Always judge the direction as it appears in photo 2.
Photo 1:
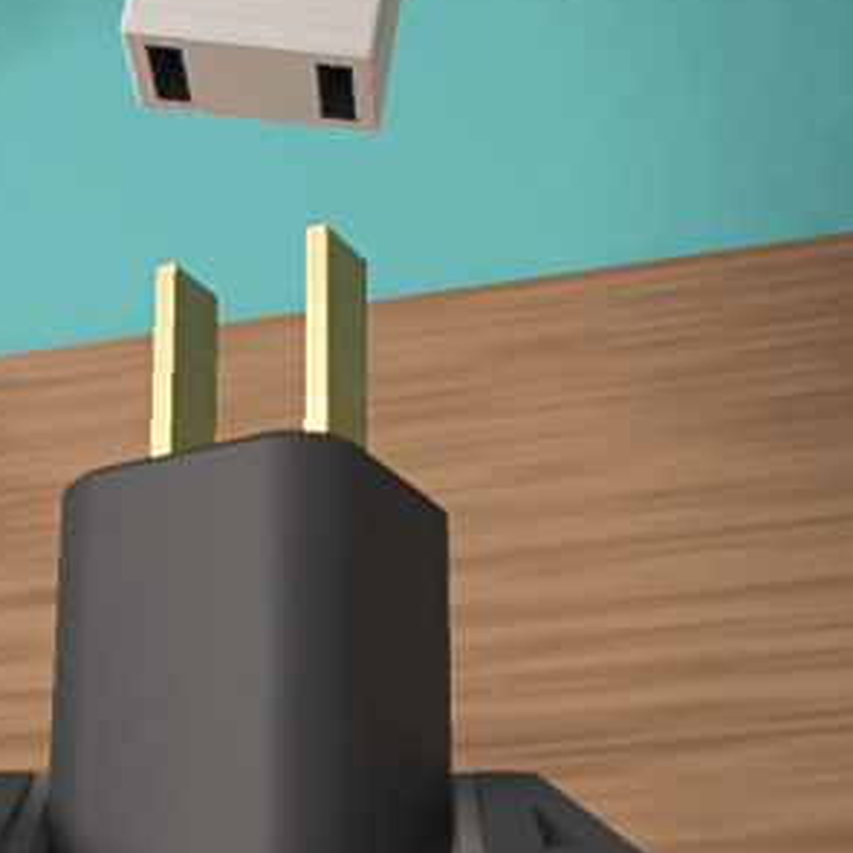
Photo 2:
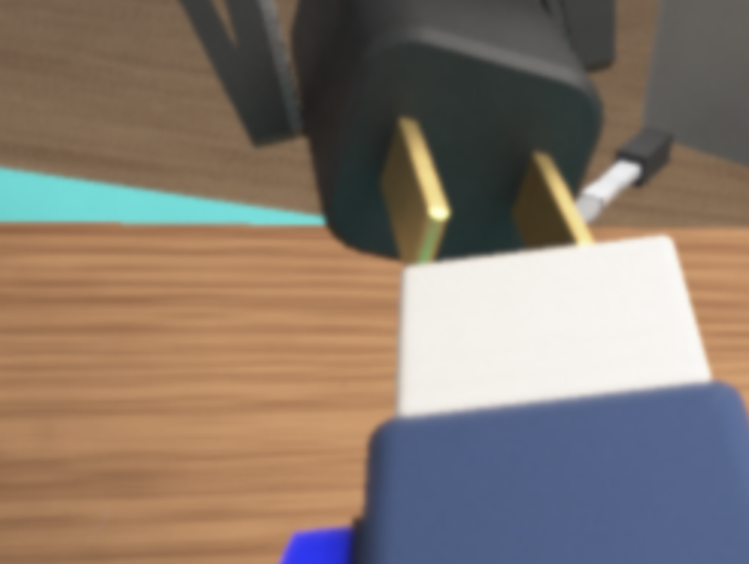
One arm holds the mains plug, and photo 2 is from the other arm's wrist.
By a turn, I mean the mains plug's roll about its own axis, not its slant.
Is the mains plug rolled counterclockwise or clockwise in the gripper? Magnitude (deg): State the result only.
28° clockwise
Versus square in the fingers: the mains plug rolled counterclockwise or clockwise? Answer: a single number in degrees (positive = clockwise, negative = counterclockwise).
28
